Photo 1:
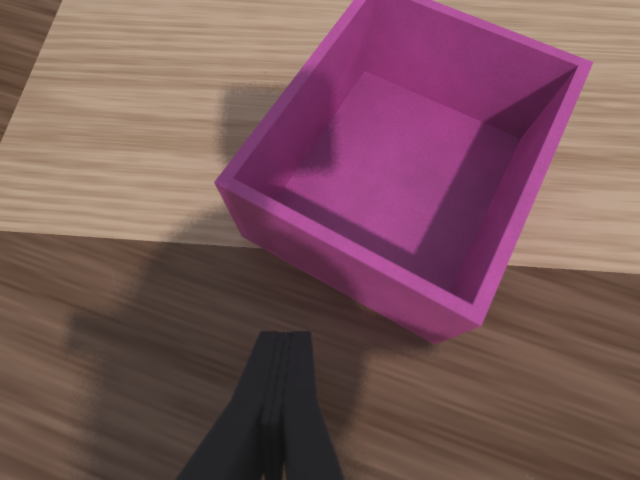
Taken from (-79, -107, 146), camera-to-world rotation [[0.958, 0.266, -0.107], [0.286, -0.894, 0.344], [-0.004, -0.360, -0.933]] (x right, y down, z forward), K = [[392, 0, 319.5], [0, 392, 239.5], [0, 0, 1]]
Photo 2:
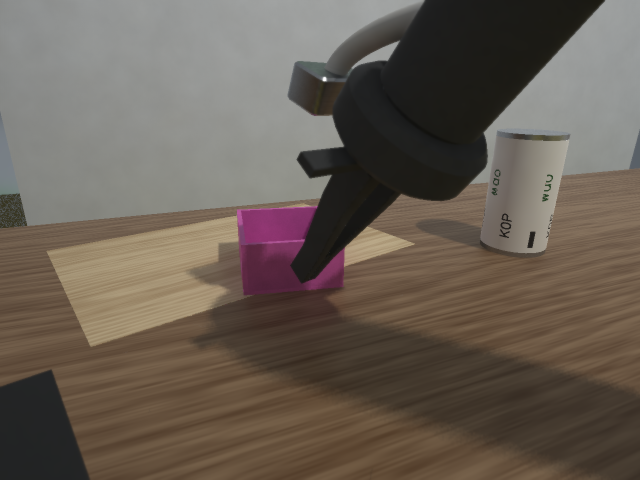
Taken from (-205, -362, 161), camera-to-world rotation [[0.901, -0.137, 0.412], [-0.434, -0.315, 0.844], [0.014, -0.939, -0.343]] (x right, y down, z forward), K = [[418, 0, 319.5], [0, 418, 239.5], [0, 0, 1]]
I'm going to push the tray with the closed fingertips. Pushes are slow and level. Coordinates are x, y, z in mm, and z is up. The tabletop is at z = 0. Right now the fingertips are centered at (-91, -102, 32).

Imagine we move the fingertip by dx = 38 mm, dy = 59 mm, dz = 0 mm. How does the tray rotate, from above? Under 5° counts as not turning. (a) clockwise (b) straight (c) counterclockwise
c

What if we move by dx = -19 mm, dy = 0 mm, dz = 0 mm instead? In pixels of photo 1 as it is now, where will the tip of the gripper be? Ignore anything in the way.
(223, 338)

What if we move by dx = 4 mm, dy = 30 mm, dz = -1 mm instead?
(330, 263)
